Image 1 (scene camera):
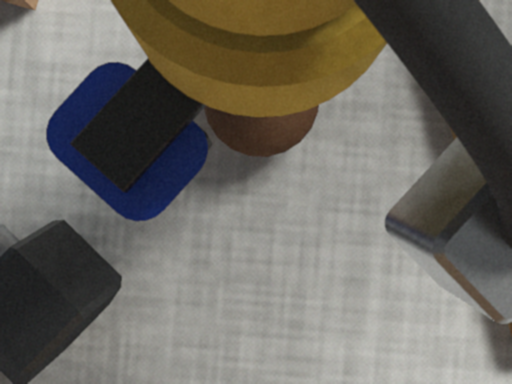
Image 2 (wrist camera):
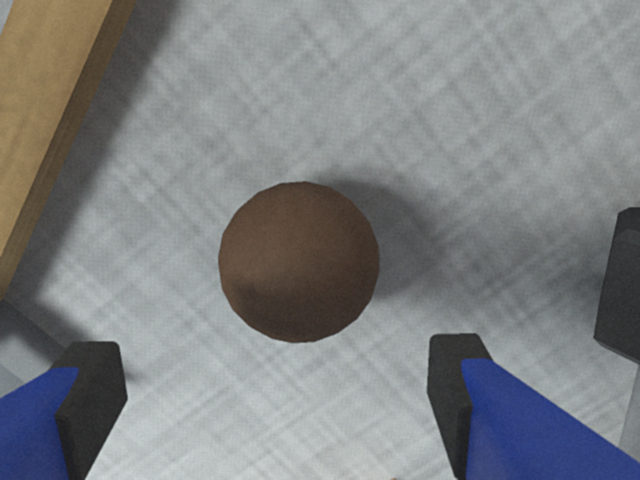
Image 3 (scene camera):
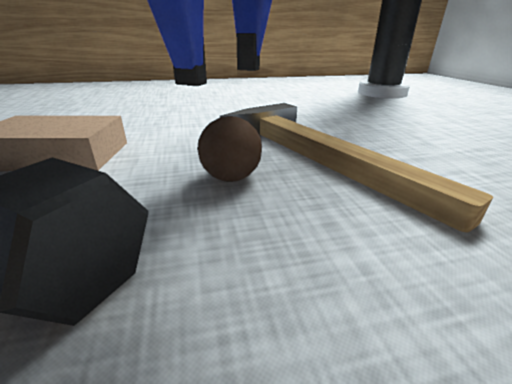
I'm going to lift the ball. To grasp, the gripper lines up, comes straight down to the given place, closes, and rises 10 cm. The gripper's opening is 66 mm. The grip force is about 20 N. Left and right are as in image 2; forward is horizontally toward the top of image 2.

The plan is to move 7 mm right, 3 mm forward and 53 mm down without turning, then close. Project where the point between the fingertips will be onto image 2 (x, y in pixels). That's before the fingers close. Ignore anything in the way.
(310, 264)

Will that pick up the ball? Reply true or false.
true

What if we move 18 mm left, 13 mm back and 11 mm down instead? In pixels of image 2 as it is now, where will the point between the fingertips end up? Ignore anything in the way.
(207, 389)

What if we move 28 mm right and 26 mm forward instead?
(413, 256)
